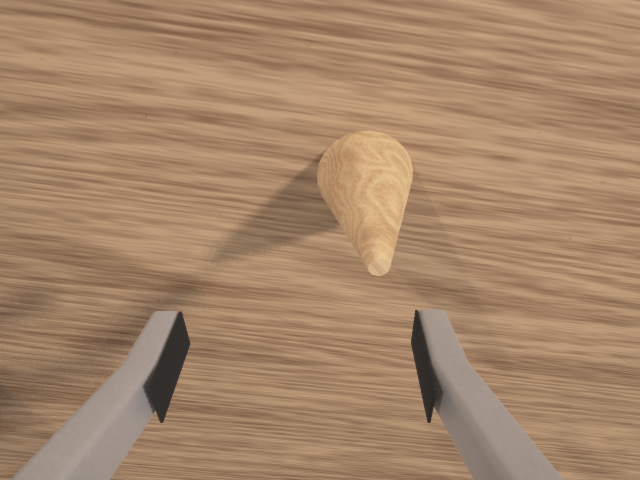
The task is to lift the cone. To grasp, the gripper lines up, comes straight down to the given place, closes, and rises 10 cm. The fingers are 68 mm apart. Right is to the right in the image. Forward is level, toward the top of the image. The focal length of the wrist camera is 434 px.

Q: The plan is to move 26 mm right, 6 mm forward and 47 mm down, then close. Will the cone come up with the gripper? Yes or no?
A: Yes

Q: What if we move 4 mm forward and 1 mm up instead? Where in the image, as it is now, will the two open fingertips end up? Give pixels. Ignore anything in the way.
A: [182, 320] and [415, 318]

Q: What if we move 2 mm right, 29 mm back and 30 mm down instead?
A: [224, 323] and [397, 322]

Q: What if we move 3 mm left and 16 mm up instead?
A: [161, 369] and [412, 369]

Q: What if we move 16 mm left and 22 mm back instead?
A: [149, 375] and [354, 375]
